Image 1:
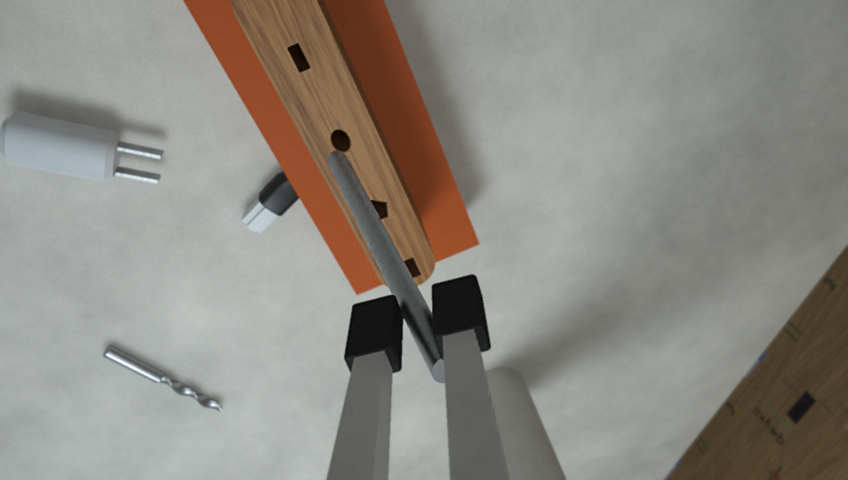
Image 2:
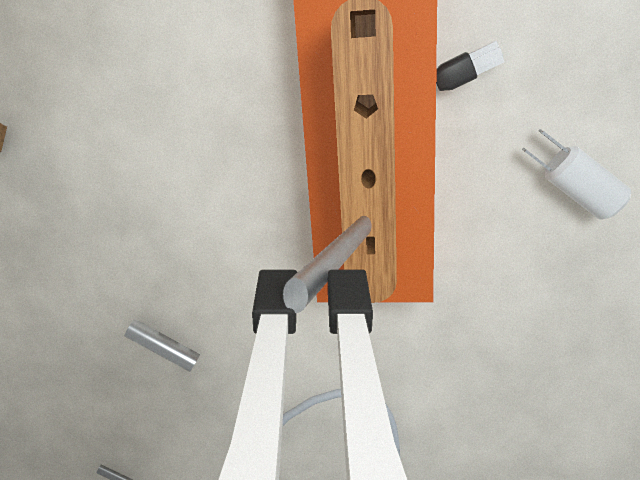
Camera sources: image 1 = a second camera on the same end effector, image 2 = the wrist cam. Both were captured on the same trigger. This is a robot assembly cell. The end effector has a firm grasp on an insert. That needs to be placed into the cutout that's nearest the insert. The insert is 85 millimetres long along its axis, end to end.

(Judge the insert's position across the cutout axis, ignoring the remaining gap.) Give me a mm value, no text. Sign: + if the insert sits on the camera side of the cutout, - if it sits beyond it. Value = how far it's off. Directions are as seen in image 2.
-10
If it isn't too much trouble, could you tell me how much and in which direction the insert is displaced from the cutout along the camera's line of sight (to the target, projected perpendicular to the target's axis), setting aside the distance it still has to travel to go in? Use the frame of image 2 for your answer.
10 mm away from the camera
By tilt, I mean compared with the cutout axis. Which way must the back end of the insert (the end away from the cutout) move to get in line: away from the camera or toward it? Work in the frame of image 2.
Away from the camera
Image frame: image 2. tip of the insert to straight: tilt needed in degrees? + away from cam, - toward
-8°
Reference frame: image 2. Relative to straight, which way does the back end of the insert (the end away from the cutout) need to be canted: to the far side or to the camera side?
Far side
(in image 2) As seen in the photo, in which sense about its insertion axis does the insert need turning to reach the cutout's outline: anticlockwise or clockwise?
anticlockwise
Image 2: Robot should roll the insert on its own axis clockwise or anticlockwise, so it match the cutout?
anticlockwise
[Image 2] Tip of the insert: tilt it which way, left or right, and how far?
10° to the left
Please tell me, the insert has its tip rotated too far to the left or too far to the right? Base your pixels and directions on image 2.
Too far to the right.
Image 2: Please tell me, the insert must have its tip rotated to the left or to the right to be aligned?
To the left.
